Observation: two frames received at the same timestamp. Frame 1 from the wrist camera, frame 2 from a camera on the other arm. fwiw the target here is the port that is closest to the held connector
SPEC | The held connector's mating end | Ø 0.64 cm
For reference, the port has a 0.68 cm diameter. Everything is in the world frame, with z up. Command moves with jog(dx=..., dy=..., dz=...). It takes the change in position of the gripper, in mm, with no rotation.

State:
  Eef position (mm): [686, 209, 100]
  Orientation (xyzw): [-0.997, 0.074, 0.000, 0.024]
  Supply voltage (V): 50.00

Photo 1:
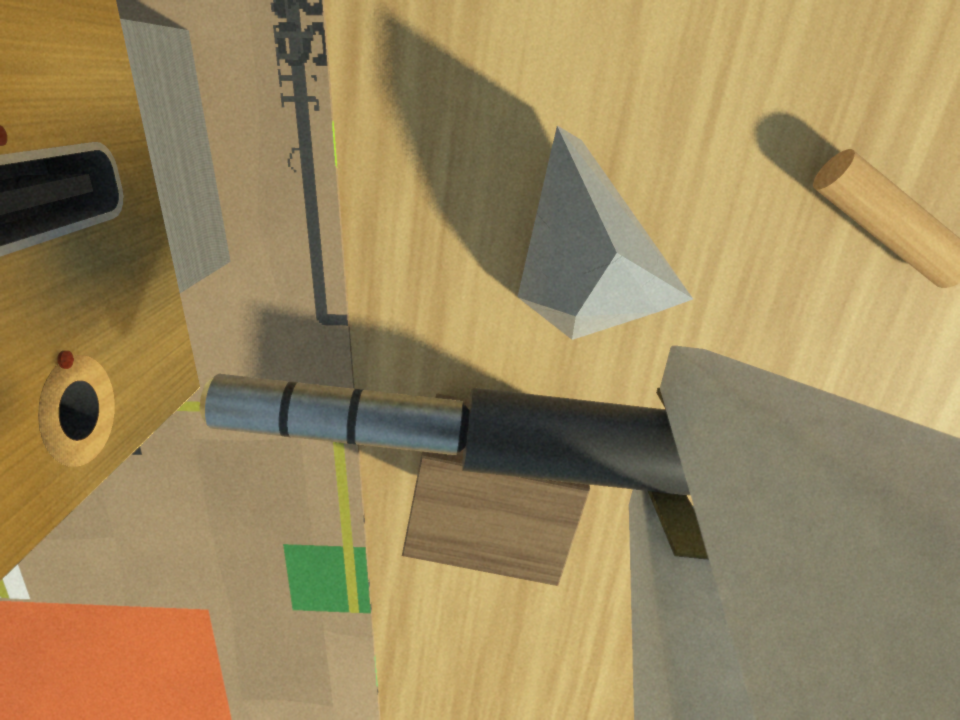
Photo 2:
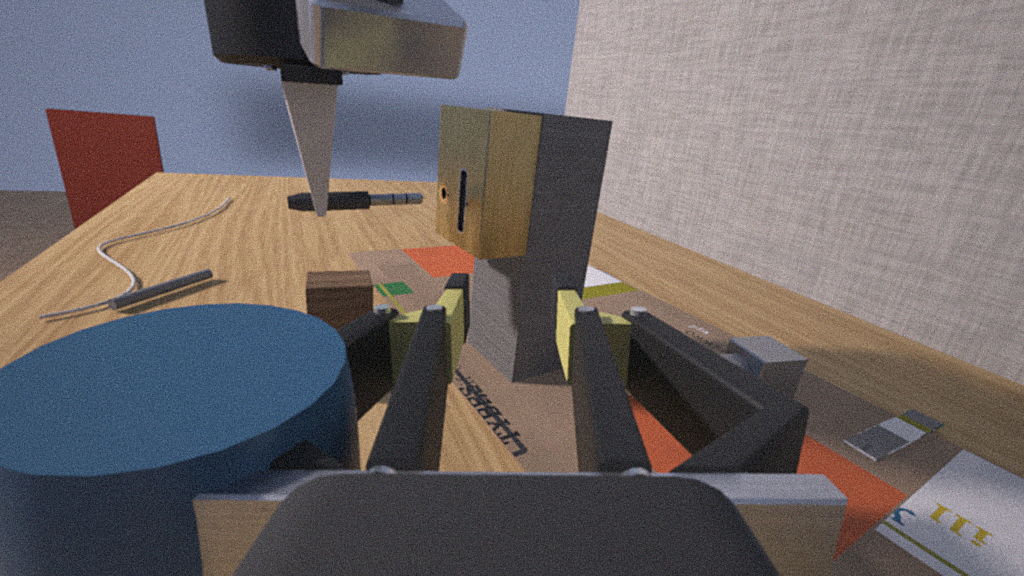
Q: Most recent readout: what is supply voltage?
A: 50.00 V
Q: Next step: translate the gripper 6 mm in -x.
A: jog(dx=-6, dy=0, dz=0)
